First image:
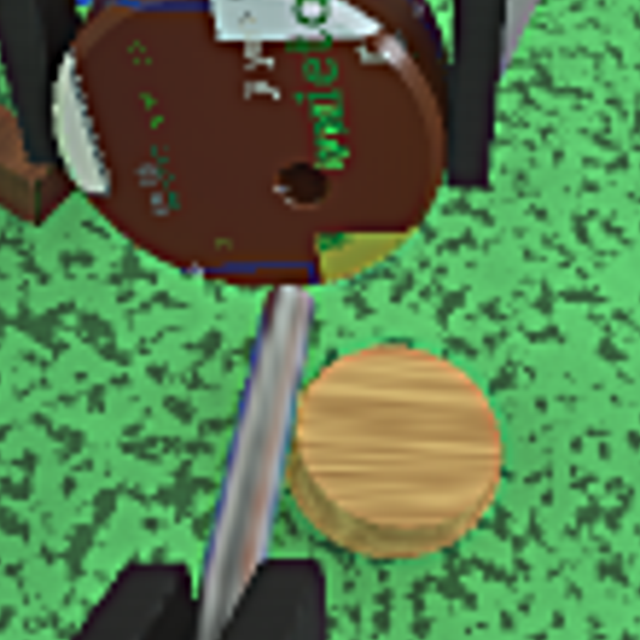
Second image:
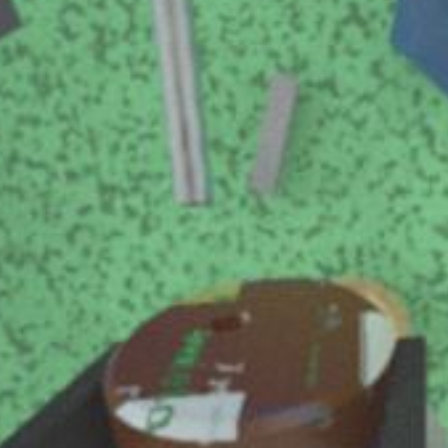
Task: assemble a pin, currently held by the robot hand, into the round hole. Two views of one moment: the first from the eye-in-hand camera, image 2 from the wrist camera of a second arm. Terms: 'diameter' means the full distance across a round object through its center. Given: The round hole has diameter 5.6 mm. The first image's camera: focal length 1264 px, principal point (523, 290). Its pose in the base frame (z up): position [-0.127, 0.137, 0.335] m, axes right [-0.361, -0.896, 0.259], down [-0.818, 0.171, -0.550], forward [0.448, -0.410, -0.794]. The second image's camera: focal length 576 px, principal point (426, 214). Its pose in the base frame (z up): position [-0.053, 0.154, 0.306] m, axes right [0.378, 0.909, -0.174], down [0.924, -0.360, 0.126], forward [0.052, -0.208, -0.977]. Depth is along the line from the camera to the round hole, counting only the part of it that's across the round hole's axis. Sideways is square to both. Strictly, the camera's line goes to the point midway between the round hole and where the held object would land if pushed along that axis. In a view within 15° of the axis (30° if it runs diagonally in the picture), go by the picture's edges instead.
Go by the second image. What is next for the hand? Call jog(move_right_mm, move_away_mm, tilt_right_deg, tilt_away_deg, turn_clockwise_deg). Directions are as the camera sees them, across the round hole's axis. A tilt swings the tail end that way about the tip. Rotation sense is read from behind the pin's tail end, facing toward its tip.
jog(2.0, 1.5, -2, 0, 0)
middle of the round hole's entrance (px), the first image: (303, 185)
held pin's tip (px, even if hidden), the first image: (291, 299)
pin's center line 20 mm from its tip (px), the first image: (258, 457)
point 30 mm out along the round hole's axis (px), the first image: (267, 378)
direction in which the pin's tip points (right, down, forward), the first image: [0.01, -0.68, 0.73]
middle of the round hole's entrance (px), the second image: (228, 322)
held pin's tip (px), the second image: (195, 203)
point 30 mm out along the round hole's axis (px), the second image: (201, 140)
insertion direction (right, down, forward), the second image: [0.01, 0.94, 0.35]
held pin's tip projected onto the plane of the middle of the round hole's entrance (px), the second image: (215, 329)
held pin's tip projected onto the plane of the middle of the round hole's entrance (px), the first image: (314, 170)

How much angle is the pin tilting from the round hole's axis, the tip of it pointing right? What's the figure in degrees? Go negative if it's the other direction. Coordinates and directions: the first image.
1

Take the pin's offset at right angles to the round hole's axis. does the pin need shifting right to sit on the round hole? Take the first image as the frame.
no
